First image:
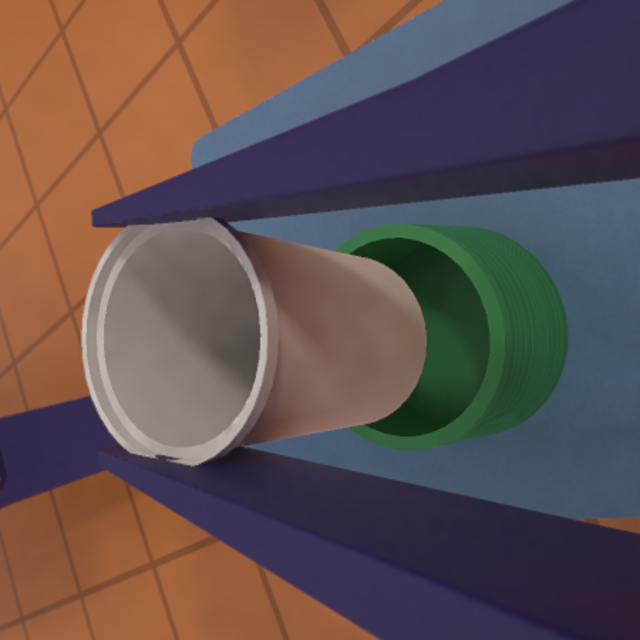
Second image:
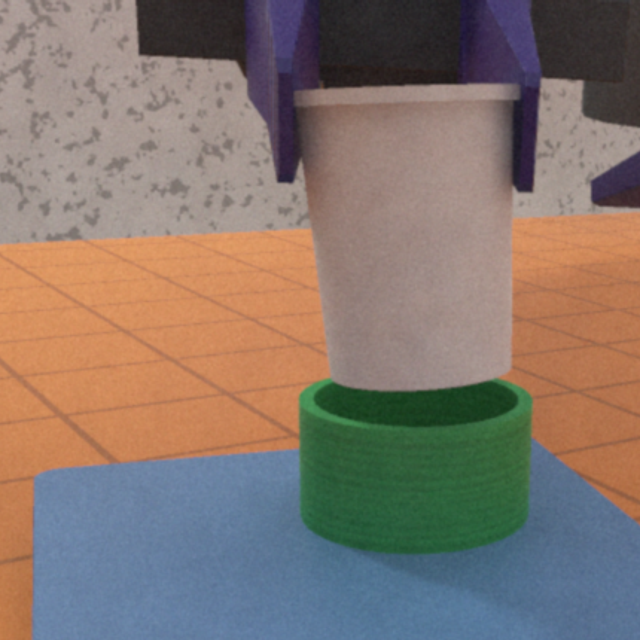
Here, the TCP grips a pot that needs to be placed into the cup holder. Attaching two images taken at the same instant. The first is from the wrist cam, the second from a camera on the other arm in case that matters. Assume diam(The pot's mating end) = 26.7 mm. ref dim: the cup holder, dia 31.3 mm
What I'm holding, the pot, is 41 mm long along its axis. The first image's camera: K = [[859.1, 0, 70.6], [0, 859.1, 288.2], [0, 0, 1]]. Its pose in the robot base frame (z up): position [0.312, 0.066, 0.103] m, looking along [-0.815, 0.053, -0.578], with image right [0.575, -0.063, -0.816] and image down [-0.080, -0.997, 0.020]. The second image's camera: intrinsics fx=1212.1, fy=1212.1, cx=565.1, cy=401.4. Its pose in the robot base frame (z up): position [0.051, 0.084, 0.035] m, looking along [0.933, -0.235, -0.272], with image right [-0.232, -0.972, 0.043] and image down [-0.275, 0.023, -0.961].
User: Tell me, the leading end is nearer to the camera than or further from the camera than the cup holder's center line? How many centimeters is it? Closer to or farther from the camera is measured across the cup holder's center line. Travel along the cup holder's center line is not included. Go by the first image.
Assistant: further, 0.5 cm

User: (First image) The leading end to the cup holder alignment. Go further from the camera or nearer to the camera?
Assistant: nearer

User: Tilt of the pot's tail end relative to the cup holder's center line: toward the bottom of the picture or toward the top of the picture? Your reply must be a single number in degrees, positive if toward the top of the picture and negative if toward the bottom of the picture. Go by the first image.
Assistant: 4

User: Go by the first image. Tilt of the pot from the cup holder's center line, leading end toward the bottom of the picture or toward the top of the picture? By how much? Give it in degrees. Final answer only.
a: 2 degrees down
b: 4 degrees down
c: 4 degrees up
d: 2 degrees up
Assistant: b

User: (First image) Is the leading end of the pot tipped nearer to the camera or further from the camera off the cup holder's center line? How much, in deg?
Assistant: further, 4 degrees

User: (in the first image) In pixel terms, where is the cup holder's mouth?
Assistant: (393, 336)

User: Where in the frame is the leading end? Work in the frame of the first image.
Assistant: (347, 340)

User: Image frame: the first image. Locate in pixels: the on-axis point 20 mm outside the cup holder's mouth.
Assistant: (310, 344)

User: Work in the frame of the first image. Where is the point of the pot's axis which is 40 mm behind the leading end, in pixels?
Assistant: (167, 336)

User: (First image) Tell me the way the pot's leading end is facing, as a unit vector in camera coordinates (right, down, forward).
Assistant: [0.78, 0.05, 0.62]

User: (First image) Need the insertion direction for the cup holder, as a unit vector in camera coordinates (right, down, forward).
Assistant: [0.82, -0.02, 0.58]

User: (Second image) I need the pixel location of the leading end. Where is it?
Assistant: (421, 370)

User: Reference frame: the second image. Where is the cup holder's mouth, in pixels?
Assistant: (417, 397)

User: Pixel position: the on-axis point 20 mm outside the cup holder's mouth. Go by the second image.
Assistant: (418, 268)

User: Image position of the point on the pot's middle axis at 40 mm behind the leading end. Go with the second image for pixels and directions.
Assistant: (404, 94)

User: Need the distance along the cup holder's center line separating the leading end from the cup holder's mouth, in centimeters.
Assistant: 0.5 cm

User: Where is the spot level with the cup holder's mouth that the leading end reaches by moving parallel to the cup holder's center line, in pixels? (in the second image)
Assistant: (421, 405)

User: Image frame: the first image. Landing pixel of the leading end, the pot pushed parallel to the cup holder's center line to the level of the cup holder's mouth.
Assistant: (368, 338)

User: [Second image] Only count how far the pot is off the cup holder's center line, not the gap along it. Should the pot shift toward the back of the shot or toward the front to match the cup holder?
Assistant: Toward the back

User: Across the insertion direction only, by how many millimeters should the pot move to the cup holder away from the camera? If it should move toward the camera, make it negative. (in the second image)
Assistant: +5 mm
